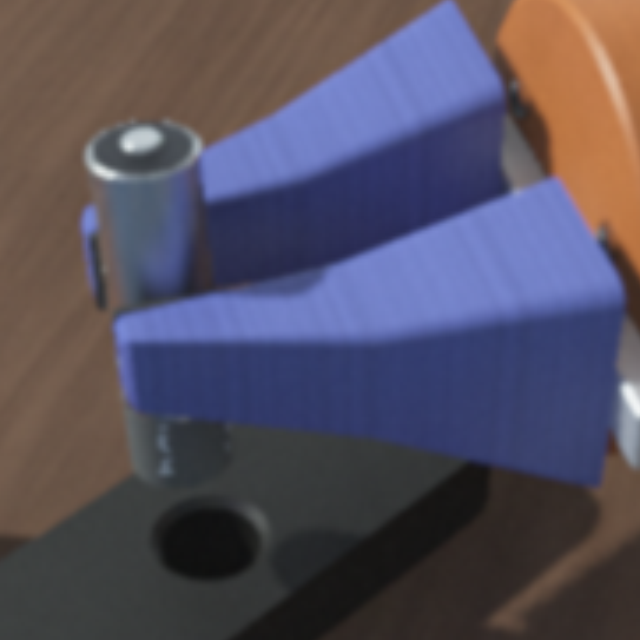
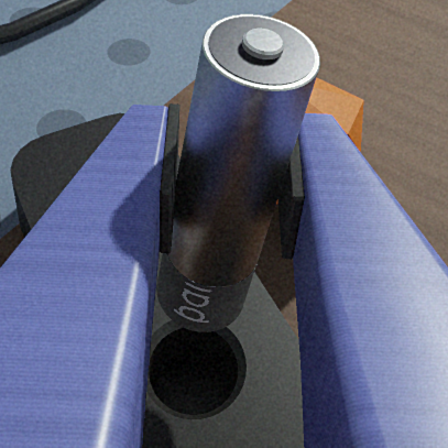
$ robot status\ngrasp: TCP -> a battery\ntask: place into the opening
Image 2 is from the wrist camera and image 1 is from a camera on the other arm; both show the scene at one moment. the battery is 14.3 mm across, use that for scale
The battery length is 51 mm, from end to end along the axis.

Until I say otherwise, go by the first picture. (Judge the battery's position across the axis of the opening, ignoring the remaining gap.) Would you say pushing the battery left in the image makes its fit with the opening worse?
Yes
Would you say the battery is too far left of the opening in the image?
Yes
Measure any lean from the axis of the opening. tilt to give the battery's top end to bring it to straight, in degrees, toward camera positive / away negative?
+6°
